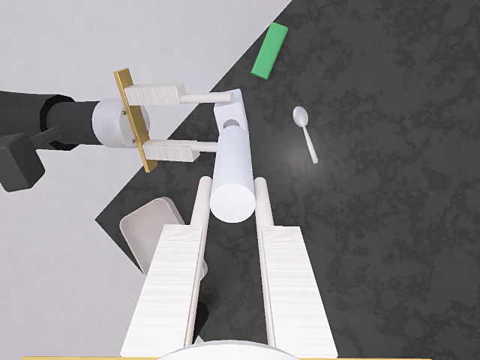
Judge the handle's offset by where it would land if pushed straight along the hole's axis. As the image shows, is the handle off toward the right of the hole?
Yes
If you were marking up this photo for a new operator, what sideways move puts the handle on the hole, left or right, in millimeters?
Left, 2.5 mm
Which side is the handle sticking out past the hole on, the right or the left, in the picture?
right
